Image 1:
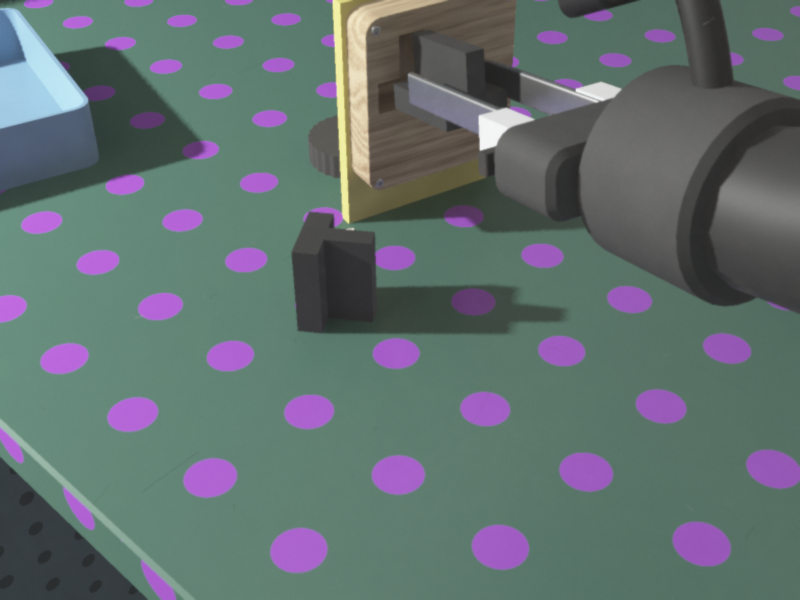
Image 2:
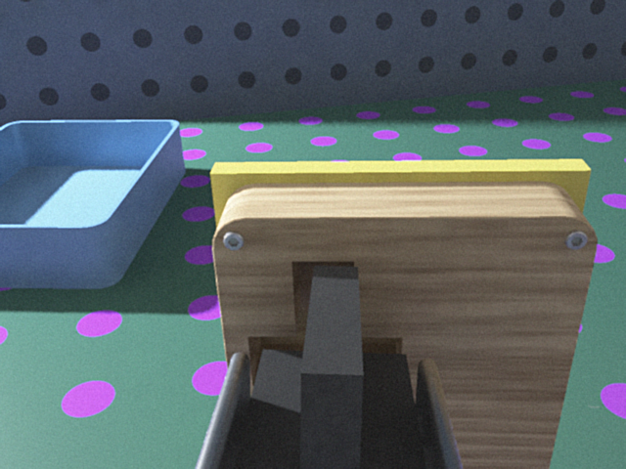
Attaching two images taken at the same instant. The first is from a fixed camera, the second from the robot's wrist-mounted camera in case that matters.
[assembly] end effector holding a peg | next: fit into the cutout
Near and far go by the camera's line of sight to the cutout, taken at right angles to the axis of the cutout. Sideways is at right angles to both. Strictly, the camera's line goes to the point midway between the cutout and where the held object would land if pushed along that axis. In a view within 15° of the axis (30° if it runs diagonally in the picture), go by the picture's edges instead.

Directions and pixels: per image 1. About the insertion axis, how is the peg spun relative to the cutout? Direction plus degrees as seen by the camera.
CW 2°
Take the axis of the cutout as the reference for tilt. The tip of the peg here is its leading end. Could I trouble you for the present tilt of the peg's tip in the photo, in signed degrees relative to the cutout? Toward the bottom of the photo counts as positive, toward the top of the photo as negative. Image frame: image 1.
+7°
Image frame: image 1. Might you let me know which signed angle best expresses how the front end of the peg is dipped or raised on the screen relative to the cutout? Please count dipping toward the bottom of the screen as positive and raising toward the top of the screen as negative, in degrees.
+7°
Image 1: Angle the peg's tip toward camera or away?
toward
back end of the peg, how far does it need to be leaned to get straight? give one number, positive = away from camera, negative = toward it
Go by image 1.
+6°
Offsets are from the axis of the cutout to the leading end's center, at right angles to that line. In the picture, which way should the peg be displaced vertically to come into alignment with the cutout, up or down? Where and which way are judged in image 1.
Down
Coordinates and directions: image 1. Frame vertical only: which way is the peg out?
Toward the top
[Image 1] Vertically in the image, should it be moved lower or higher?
Lower
